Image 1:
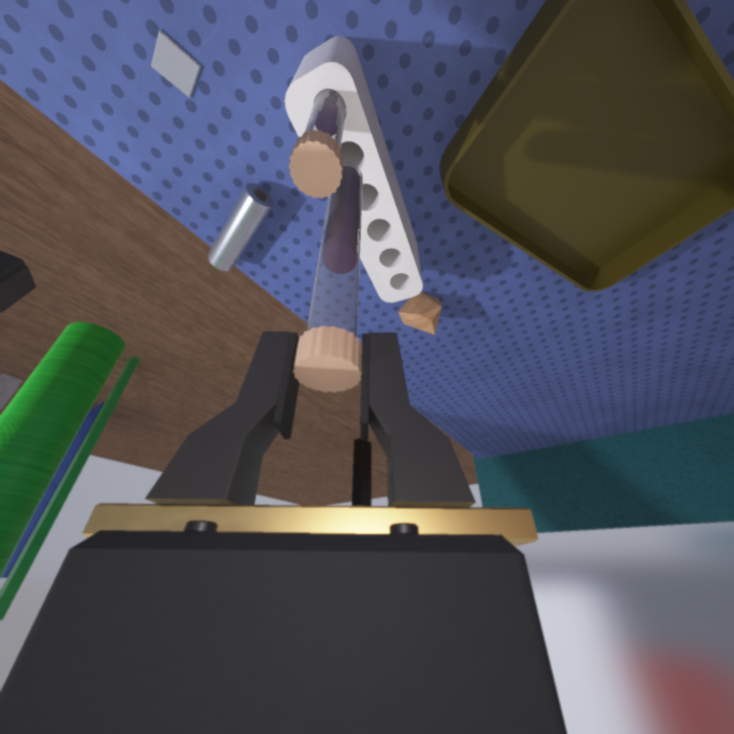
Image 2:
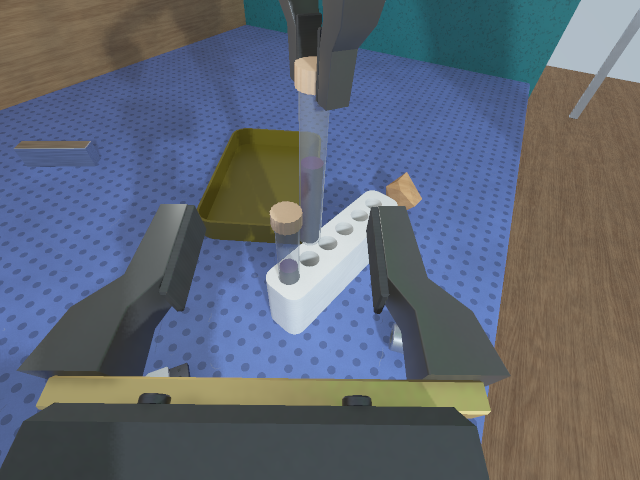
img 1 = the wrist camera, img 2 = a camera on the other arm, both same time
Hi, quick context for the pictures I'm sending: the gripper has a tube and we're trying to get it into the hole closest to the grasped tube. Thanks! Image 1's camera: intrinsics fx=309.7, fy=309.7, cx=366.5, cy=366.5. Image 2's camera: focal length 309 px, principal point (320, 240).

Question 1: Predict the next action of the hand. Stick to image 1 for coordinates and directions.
It's lined up and straight, so push it straight in.
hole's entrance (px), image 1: (349, 158)
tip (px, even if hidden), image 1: (347, 178)
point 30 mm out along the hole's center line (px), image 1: (346, 187)
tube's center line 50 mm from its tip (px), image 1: (341, 242)
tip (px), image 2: (309, 238)
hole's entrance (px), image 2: (309, 258)
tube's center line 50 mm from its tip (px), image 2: (311, 178)
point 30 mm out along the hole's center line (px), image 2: (310, 230)
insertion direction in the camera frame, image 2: [-0.04, 0.67, 0.74]
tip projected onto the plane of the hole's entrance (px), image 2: (309, 258)
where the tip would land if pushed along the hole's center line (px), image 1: (349, 157)
